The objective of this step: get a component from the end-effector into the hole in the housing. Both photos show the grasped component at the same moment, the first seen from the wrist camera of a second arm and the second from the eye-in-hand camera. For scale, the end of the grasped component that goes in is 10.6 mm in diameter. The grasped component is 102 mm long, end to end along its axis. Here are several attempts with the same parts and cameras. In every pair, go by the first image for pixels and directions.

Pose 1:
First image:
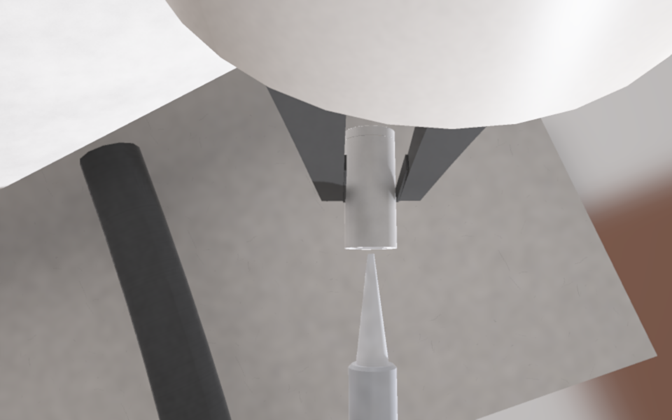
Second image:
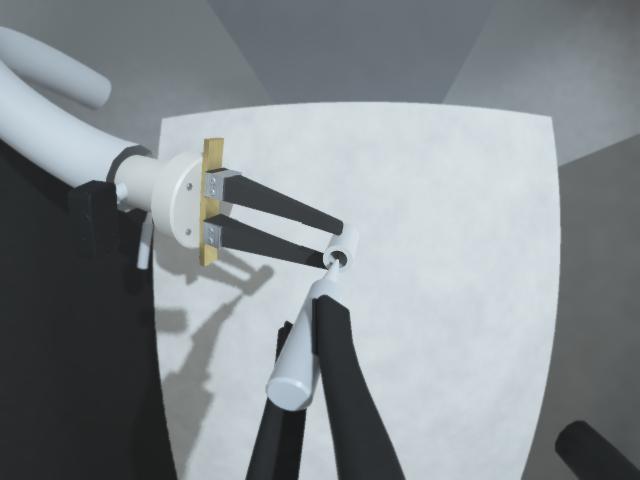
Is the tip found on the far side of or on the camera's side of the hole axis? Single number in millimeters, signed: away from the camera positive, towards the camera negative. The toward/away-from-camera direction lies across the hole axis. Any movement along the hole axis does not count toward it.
0.0
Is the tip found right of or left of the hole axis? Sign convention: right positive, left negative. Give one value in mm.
0.0
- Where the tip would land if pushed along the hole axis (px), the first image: [370, 248]

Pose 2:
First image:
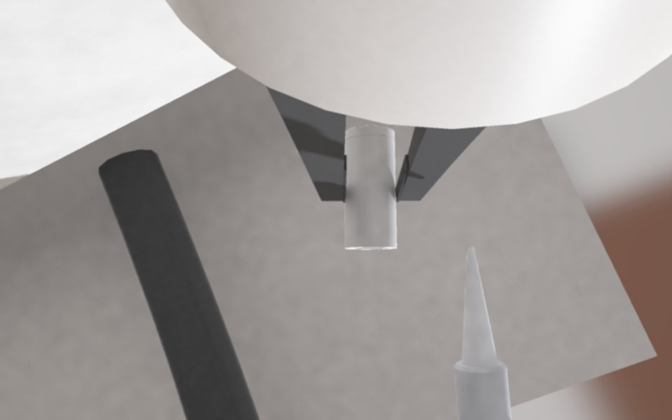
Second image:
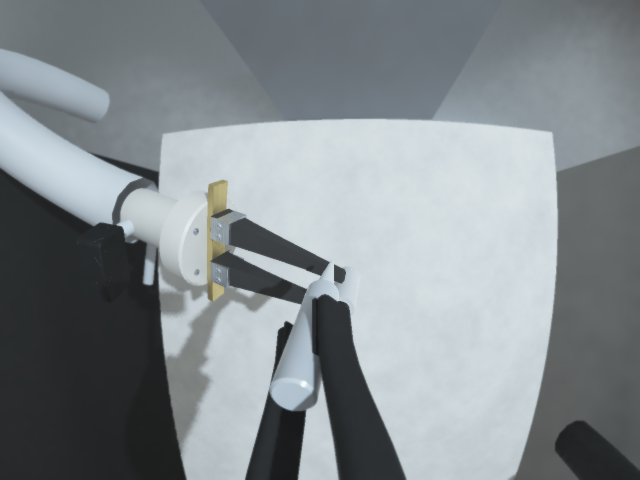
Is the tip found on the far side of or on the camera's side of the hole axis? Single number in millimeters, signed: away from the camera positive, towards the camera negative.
-5.6
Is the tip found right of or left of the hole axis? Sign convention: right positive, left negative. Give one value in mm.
31.5
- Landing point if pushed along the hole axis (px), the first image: [470, 246]

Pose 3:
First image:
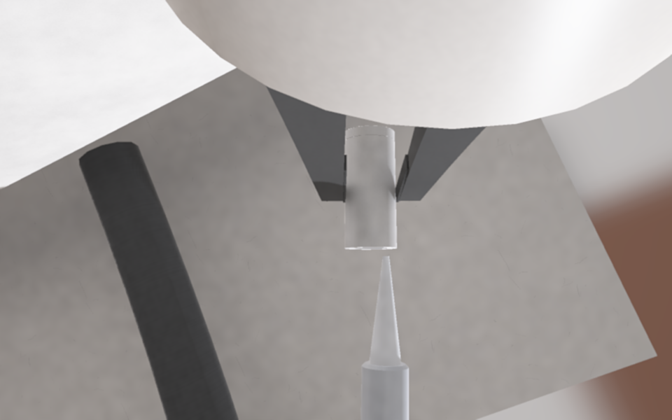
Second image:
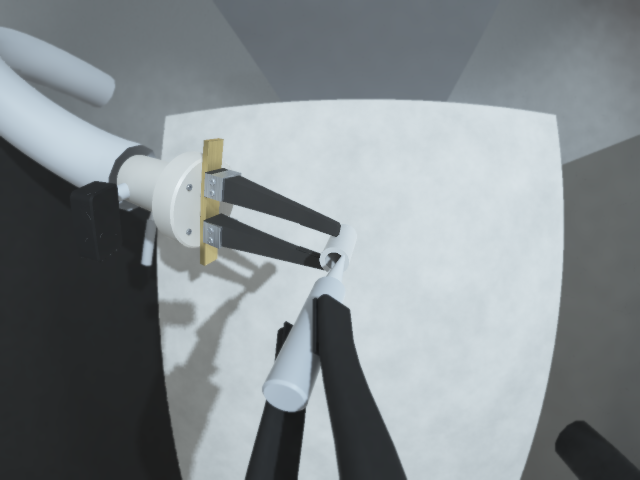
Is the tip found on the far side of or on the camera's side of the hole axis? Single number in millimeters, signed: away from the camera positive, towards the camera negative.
5.1
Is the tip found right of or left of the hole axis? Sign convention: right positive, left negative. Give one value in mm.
5.1
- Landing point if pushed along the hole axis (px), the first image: [385, 248]
